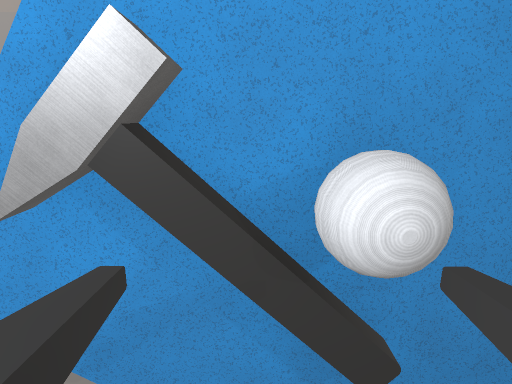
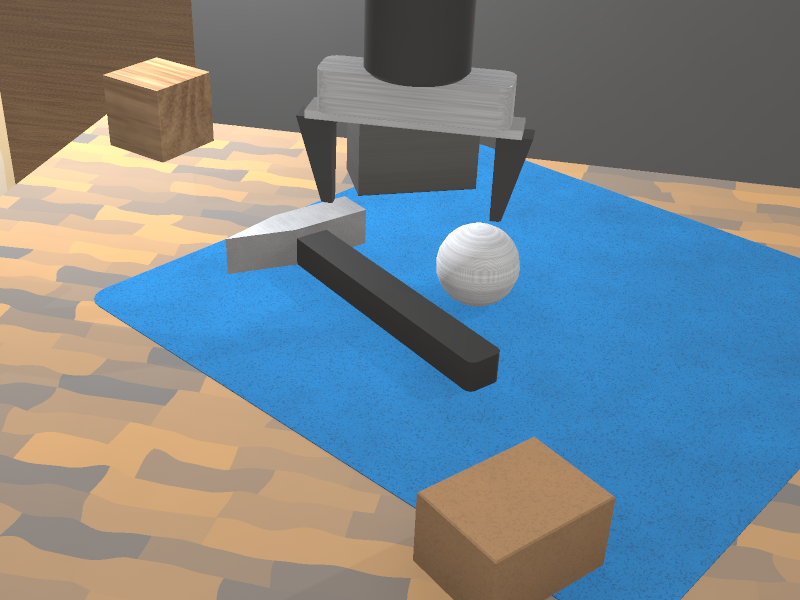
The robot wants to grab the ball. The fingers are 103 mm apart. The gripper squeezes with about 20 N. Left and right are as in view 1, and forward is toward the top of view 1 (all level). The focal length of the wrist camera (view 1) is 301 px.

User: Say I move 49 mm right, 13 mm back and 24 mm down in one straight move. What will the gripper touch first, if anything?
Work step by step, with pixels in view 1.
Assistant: Path of the gripper's tip: [284, 276] to [396, 275]
Height above the table: 67 mm to 43 mm
Nothing is in the way.
Answer: Nothing
